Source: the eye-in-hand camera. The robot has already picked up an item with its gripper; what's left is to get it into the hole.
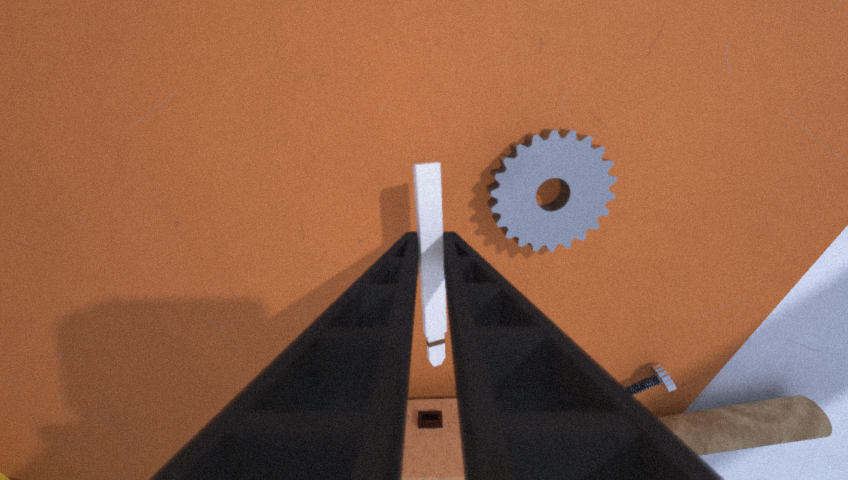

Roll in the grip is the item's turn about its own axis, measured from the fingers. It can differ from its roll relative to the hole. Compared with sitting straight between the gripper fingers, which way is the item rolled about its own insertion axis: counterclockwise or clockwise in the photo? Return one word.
counterclockwise
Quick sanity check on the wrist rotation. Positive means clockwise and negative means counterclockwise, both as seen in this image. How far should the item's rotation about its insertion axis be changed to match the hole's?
21.4°
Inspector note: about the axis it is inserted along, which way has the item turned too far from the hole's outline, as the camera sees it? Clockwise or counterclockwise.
counterclockwise
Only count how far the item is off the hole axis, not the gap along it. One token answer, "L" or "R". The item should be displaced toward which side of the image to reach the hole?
L
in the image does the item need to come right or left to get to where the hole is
left
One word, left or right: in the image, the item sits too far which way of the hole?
right
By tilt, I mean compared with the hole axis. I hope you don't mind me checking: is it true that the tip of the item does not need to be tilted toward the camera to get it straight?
Yes
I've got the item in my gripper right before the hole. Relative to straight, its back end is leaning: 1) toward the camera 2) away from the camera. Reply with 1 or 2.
2
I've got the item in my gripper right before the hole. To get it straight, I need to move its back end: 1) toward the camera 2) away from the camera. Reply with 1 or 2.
1
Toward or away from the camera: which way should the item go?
Away from the camera
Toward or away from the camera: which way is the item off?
Toward the camera
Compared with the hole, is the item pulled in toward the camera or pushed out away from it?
Pulled in
